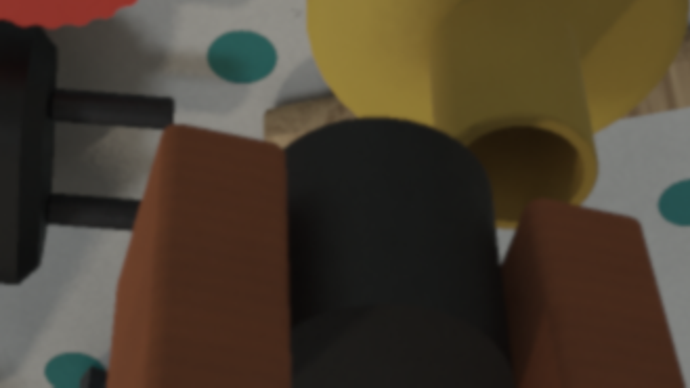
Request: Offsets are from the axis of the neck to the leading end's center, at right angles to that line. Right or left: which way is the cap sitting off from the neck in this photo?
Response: left
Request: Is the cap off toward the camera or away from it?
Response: toward
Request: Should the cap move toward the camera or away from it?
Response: away
